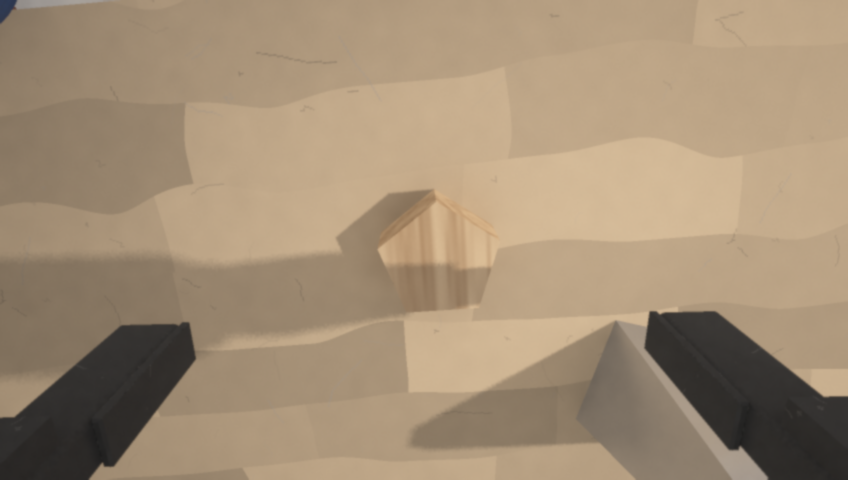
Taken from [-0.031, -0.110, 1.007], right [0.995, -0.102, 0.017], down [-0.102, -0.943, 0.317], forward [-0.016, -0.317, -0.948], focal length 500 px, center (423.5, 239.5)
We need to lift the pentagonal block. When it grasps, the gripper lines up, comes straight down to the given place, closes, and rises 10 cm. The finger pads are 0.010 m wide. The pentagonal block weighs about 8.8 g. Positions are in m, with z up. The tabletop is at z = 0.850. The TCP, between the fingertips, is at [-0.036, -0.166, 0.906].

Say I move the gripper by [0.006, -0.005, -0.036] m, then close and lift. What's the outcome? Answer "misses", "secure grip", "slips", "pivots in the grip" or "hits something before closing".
misses

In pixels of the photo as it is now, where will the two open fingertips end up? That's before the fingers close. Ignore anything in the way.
[267, 291] and [610, 283]

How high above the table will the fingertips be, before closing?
0.019 m

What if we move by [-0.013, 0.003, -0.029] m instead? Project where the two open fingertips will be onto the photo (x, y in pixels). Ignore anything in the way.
[187, 281] and [553, 273]

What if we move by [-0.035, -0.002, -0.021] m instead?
[101, 320] and [483, 311]

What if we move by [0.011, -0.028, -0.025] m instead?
[291, 377] and [642, 369]

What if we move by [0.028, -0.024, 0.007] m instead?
[326, 437] and [776, 426]
